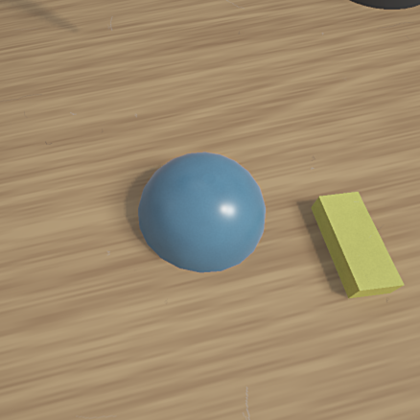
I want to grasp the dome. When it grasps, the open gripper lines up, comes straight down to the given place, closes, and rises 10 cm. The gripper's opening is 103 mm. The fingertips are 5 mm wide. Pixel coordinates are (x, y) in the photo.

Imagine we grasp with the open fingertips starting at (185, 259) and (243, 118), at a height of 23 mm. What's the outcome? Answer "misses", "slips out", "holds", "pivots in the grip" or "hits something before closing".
slips out
